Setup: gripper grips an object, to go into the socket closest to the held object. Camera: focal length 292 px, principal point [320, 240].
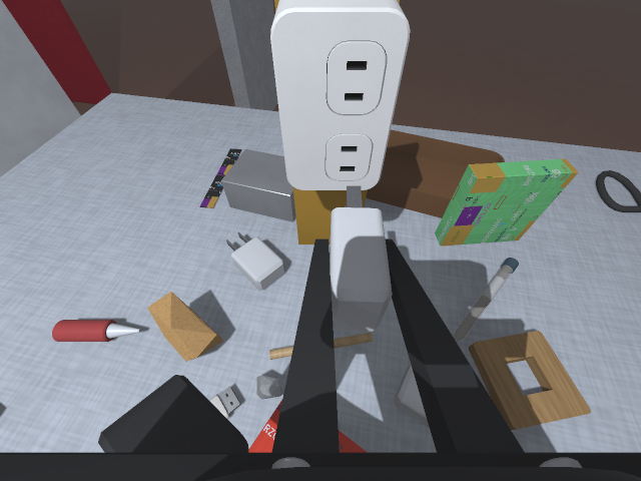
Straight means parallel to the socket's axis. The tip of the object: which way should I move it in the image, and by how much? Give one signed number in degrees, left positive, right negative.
2°
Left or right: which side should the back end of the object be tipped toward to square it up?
Right
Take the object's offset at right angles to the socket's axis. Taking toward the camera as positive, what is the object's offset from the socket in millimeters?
2.2 mm
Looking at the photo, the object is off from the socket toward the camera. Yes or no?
Yes
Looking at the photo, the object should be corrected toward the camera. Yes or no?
No
